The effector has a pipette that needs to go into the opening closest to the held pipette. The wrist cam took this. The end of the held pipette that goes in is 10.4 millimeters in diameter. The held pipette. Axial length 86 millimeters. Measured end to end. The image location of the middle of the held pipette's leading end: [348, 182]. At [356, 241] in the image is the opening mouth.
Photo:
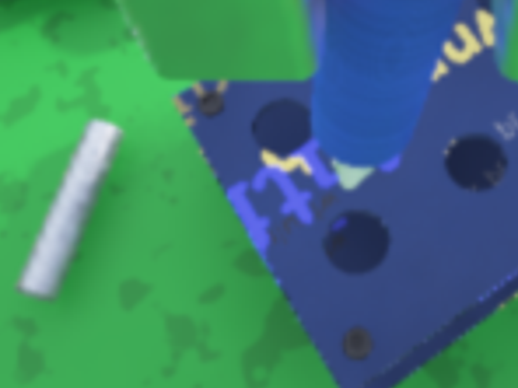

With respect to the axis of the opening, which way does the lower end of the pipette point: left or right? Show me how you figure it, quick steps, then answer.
Lower end at [348, 182]
50 mm back along its center line: [381, 33]
If it were straight, that would be at [320, 11]
The difference has a component of 56.4 px right
At about 10.36 px/mm, that's 56.4 / 10.36 = 5.4 mm
Its top leans asin(5.4 / 50) = 6° that way, so its lower end points left
Answer: Left

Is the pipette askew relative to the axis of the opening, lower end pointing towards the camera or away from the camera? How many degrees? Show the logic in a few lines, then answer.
Lower end at [348, 182]
50 mm back along its center line: [381, 33]
If it were straight, that would be at [320, 11]
The difference has a component of 30.0 px towards the camera
At about 8.98 px/mm, that's 30.0 / 8.98 = 3.3 mm
Its top leans asin(3.3 / 50) = 4° that way, so its lower end points away from the camera
Answer: 4° away

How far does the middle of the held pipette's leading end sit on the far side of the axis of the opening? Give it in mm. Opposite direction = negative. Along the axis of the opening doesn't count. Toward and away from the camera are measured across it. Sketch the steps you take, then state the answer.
Lower end at [348, 182], opening at [356, 241]
Gap along the axis ≈ 26.3 mm
Pushed straight in, it lands at [357, 233]
Its miss has a component of 7.1 px away from the camera
Scale that way ≈ 5.85 px/mm
Offset = 7.1 / 5.85 = 1.2 mm
Answer: +1.2
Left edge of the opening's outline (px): [324, 247]
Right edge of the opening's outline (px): [389, 234]
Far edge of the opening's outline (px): [351, 209]
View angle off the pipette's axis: 17°
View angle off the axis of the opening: 16°
